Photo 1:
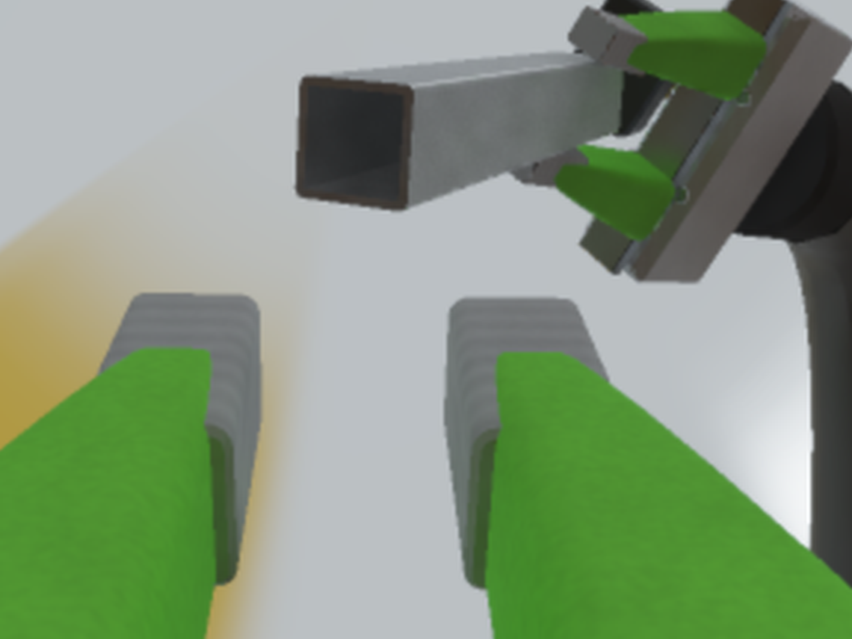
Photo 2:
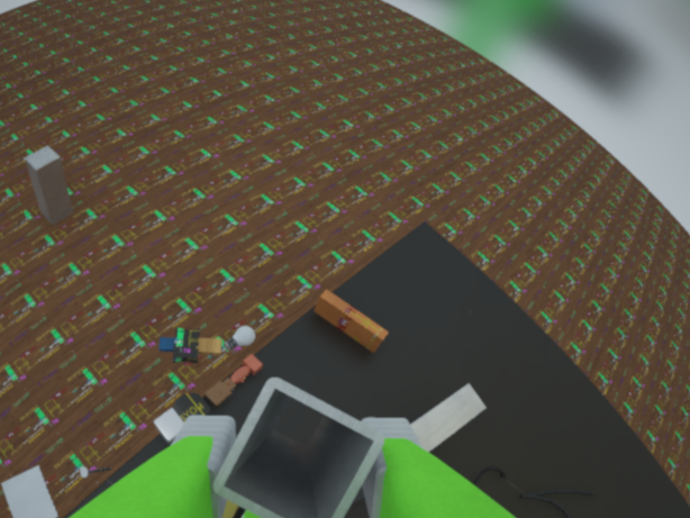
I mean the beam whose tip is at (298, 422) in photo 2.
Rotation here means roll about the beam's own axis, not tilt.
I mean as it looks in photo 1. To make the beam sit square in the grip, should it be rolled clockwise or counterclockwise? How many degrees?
clockwise, 27.4°
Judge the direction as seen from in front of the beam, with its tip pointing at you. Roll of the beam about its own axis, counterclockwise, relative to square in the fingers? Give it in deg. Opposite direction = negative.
27.4
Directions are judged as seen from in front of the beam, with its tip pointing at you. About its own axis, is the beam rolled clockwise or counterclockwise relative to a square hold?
counterclockwise
